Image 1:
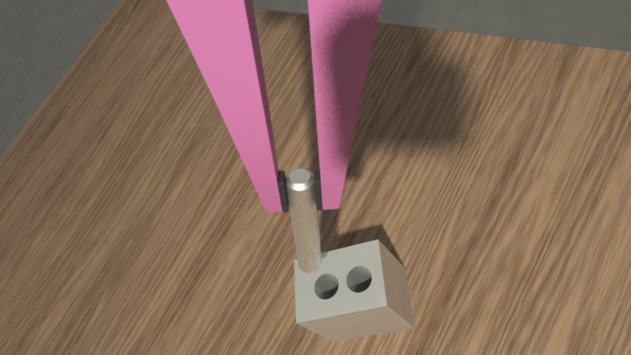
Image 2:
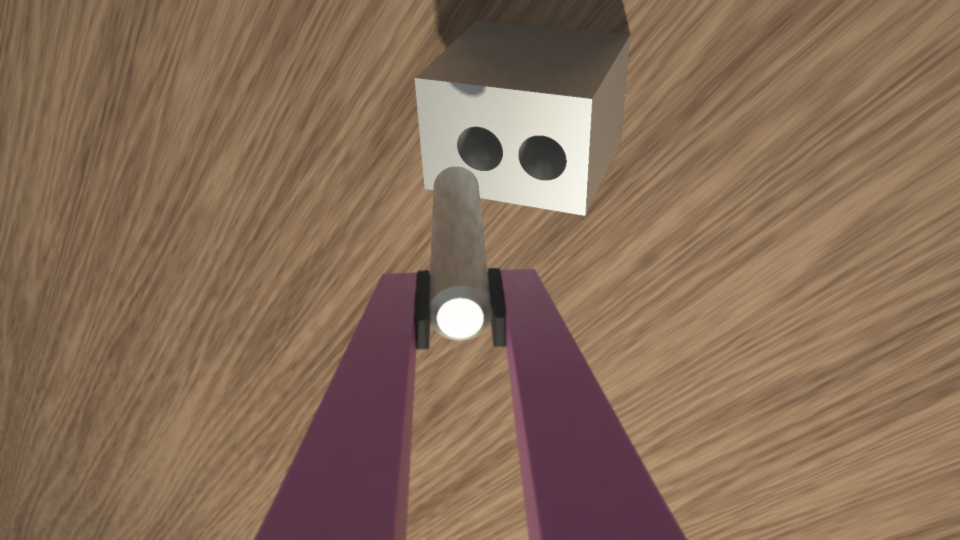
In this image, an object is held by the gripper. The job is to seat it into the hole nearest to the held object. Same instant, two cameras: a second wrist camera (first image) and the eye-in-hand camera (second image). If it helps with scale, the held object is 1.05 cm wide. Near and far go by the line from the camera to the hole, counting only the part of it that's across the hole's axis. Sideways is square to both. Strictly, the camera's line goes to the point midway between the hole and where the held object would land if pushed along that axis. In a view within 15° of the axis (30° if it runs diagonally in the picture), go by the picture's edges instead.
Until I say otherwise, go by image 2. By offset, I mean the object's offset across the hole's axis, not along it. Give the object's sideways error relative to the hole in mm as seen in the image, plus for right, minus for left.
+0.8 mm
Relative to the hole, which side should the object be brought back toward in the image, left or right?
Left
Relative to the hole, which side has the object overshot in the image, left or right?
Right
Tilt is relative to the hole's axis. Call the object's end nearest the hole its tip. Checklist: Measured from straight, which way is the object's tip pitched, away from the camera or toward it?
The tip is pitched 21.2° away from the camera.
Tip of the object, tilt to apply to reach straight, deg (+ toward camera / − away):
21.2°
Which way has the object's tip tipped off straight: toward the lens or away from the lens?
Away from the lens, by 21.2°.
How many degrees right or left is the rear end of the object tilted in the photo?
13.2° right.
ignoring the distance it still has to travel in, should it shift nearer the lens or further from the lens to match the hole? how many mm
further from the lens, 3.8 mm
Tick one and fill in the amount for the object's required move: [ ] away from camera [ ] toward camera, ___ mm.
Away from camera, 3.8 mm
